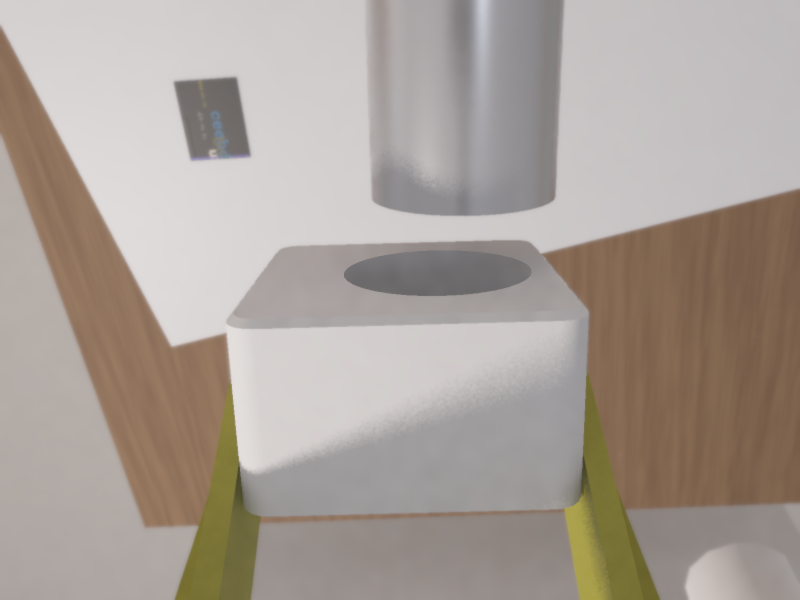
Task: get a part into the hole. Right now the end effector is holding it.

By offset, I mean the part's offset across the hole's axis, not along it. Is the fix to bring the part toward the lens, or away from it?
Toward the lens, 4 mm.

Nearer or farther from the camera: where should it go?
nearer

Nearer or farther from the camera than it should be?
farther

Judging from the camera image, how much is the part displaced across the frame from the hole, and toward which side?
4 mm toward the right

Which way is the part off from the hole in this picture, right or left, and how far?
Right, 4 mm

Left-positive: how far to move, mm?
4 mm

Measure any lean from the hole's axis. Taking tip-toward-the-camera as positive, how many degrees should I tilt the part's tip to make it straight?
4 degrees
